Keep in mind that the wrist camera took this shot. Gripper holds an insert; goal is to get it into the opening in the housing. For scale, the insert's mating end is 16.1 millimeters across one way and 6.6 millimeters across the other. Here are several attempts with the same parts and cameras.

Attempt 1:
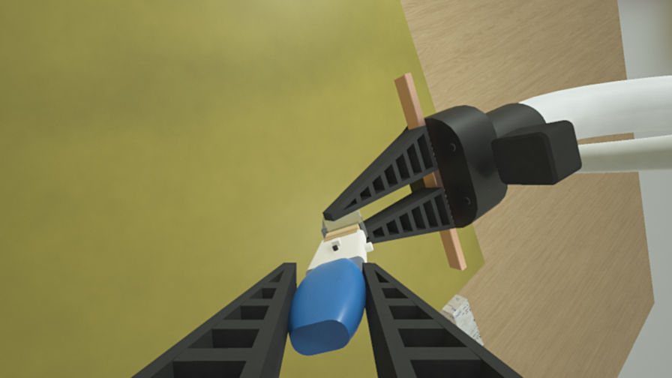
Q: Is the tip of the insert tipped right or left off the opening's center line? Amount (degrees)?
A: right, 8°
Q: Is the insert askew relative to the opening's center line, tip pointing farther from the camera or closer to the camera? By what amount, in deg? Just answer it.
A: closer, 2°
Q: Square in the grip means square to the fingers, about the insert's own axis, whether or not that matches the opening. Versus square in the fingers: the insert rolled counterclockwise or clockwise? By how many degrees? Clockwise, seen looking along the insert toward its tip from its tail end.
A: counterclockwise, 21°
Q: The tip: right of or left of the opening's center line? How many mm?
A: 0 mm
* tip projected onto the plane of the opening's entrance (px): (344, 233)
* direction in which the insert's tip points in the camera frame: [0.12, -0.22, 0.97]

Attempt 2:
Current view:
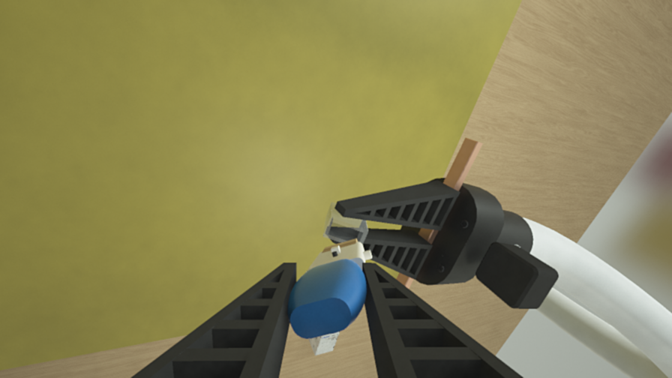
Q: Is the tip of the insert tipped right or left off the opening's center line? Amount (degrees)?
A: right, 5°
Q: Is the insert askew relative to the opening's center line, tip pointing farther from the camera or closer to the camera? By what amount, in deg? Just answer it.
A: farther, 15°
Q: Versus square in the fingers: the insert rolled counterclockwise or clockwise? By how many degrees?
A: counterclockwise, 17°
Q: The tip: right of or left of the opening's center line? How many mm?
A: left, 2 mm
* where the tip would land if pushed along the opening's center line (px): (342, 240)
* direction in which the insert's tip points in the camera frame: [0.10, -0.04, 0.99]

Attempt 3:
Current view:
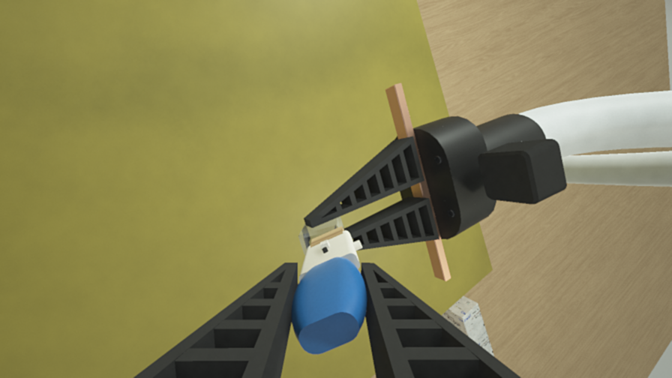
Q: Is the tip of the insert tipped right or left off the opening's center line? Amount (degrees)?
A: left, 3°
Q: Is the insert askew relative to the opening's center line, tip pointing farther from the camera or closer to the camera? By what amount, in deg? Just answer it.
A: farther, 2°
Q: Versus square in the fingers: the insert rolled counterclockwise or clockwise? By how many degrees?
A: counterclockwise, 25°
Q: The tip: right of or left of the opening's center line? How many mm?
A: right, 4 mm
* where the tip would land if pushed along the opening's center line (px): (330, 234)
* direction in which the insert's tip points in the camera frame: [-0.02, -0.17, 0.98]

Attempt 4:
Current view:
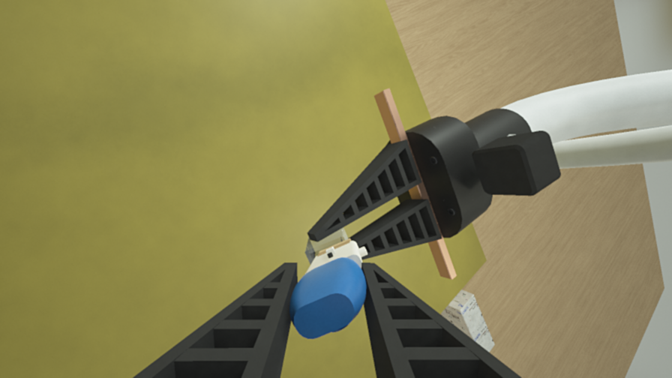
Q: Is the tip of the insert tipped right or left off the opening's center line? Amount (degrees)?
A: right, 4°
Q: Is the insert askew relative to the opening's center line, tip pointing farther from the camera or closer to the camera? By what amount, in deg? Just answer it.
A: farther, 9°
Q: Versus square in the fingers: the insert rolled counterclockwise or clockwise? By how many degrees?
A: counterclockwise, 25°
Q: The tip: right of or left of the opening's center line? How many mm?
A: right, 5 mm
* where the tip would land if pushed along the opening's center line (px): (337, 248)
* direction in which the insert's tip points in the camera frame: [0.05, -0.02, 1.00]
